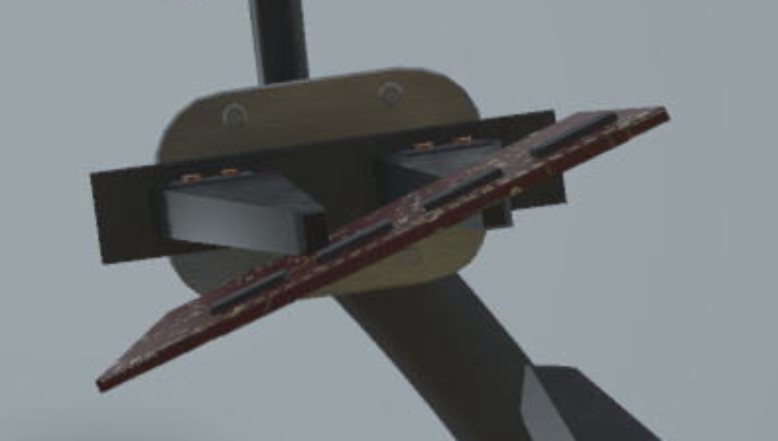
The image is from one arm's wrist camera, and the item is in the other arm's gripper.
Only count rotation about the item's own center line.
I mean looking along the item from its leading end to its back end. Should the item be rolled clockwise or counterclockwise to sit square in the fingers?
clockwise
